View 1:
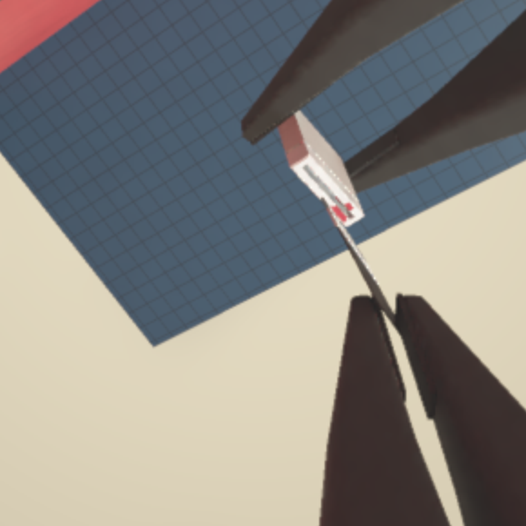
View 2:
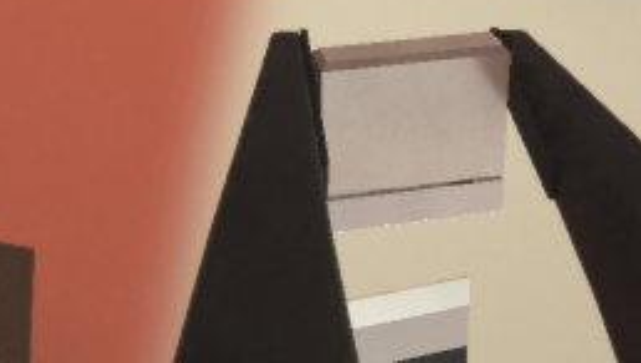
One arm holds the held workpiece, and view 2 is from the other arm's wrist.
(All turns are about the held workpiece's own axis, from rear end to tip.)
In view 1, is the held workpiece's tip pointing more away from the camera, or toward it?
away

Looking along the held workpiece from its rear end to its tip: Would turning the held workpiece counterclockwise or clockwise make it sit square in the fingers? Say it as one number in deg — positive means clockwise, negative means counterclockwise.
30

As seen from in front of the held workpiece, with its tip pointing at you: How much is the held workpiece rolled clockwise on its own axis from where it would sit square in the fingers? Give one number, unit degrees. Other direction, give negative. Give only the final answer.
30
